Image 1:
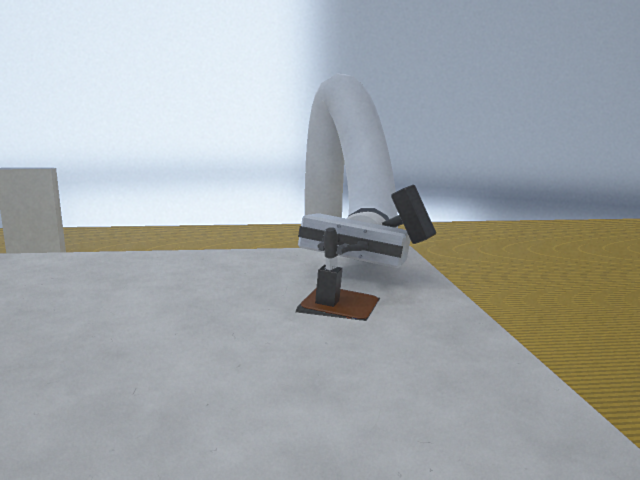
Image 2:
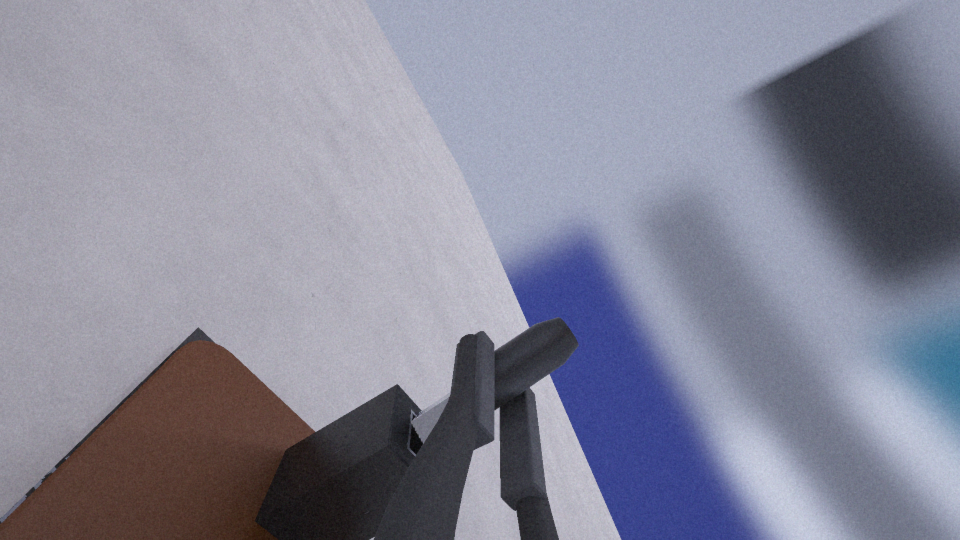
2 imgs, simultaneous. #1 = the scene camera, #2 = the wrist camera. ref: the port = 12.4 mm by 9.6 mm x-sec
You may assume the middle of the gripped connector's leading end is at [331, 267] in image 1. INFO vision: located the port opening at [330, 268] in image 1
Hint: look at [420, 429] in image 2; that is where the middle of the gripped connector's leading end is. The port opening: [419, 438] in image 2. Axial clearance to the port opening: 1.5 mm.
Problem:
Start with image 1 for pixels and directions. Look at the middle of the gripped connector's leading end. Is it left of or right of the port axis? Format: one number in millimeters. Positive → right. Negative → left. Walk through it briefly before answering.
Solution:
Leading end at [331, 267], port at [330, 268]
Gap along the axis ≈ 1.5 mm
Pushed straight in, it lands at [331, 269]
Its miss has a component of 1.1 px right
Scale that way ≈ 0.9 px/mm
Offset = 1.1 / 0.9 = 1.2 mm
So: 1.2
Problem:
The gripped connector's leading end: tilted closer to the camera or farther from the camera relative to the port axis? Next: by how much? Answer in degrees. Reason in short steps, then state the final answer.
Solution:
If it were straight, the gripped connector would be seen about 72° from end-on
It's seen about 62° from end-on
Its tail end leans 72 - 62 = 10° closer to the camera, so its leading end points farther from the camera
So: Farther, 10°
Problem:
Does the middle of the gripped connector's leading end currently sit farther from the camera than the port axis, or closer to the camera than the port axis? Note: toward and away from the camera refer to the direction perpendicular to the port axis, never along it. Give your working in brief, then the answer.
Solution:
Image 1: leading end at [331, 267], port at [330, 268]
Image 2: leading end at [420, 429], port at [419, 438]
Let g be the gap along the axis, d the offset away from image 1's camera, and s the offset to the right in image 1
s ≈ 1.2 mm
In image 1 it looks 0.9 mm out along the axis: 0.95 g + 0.3 d = 0.9
In image 2 it looks -2.0 mm across the axis (down is positive): 0.79 d - 0.62 s = -2.0
Solving: g = 1.4 mm, d = -1.6 mm
So: Closer
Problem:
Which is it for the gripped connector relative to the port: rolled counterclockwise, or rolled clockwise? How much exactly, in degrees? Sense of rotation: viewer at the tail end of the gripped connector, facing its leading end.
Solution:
Clockwise, 29°
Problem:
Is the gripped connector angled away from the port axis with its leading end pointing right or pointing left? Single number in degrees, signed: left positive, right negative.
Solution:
-7
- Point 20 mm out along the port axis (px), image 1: [332, 251]
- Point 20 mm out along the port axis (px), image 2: [484, 402]
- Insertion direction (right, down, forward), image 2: [-0.84, 0.52, 0.15]
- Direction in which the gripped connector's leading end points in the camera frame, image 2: [-0.84, 0.54, -0.07]
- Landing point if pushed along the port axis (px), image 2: [416, 431]
